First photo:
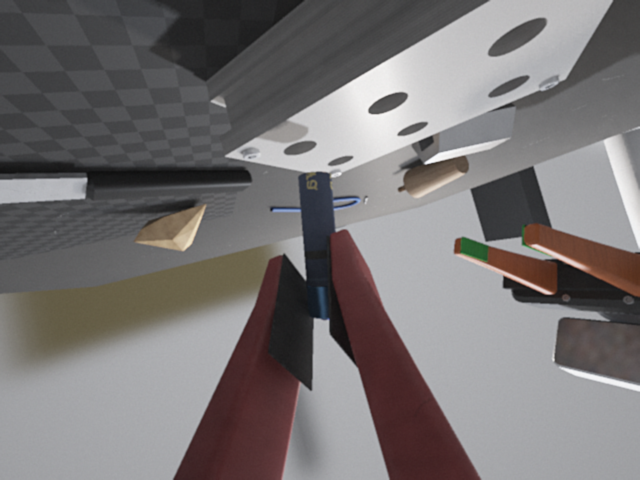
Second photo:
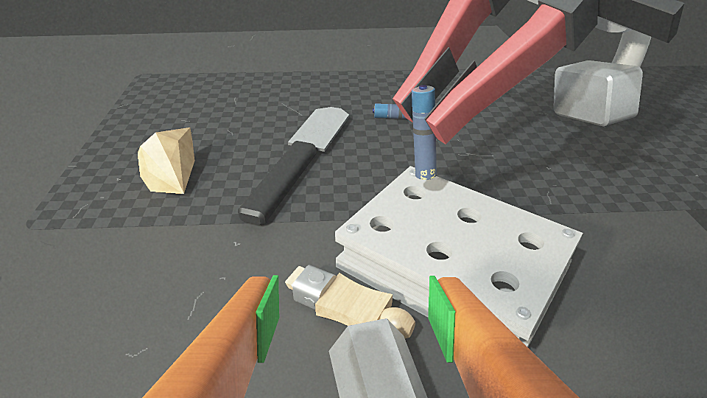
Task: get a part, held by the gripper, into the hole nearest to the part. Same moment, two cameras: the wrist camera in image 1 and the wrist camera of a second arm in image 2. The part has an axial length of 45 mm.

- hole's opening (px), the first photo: [300, 148]
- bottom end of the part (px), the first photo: [314, 174]
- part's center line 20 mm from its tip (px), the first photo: [319, 238]
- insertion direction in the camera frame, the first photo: [-0.26, -0.96, 0.04]
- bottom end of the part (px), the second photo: [426, 175]
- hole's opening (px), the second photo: [414, 192]
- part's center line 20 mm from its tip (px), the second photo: [424, 138]
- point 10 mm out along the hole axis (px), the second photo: [416, 176]
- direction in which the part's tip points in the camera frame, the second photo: [0.10, 0.87, 0.49]
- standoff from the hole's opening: 11 mm
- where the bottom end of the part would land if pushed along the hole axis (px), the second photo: [423, 192]
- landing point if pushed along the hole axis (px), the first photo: [305, 142]
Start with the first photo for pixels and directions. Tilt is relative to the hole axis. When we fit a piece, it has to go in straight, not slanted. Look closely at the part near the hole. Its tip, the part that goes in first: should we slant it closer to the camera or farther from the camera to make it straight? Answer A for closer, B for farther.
B
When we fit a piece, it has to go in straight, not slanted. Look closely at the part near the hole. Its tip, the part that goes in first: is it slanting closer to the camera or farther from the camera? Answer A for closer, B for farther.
A
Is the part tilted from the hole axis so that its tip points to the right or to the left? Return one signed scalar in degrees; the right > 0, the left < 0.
+11
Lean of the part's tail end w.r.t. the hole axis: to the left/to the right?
left
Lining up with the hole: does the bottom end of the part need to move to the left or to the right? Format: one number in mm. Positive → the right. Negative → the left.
-2
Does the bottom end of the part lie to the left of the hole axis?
no
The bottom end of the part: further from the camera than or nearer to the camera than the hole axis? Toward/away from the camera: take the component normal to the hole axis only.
nearer
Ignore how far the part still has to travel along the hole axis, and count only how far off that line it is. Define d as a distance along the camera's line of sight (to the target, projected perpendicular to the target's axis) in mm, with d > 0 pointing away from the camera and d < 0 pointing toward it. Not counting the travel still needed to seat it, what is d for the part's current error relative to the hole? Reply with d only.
-4
